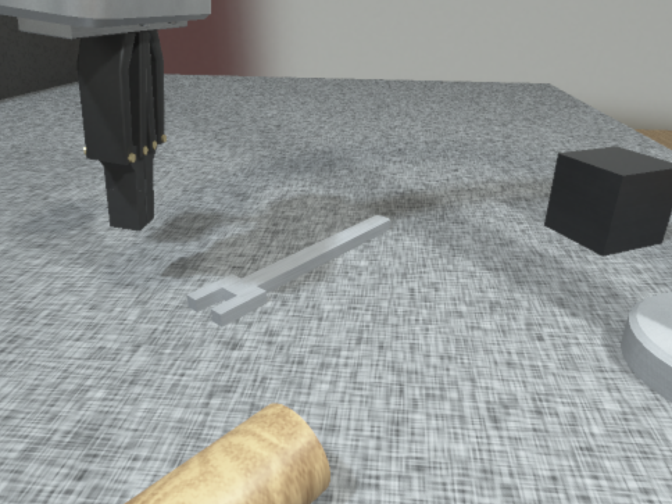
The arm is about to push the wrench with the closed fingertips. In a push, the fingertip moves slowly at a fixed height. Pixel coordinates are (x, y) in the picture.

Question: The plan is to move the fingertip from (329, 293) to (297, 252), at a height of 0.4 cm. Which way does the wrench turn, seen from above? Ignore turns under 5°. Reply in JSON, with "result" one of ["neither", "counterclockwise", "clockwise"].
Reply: {"result": "neither"}
